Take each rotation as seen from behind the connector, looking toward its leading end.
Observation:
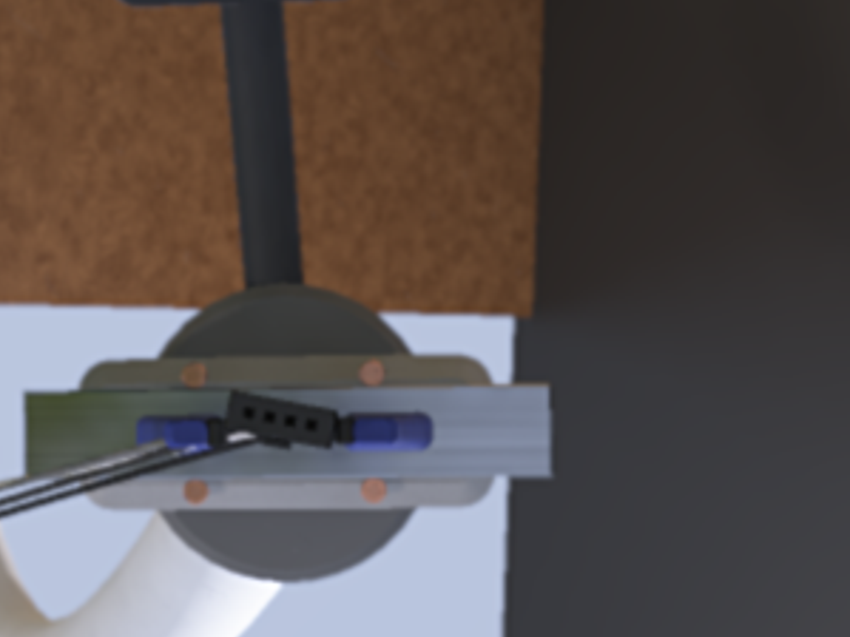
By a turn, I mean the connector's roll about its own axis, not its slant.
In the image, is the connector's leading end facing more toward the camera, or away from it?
Toward

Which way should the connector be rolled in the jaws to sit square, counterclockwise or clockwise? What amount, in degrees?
11 degrees clockwise
